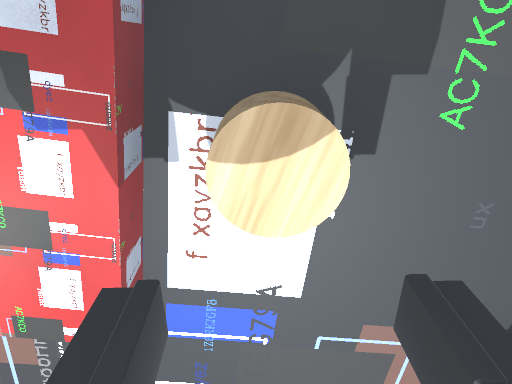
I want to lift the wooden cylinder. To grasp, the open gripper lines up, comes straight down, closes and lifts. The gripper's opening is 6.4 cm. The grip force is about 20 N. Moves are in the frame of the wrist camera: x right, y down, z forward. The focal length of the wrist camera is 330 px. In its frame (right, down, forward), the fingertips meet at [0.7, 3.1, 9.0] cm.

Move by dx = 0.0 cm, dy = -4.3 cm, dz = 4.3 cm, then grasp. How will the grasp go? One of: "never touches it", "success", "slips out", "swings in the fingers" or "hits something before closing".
success

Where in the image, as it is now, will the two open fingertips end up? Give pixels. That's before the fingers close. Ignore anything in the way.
[195, 163] and [353, 160]
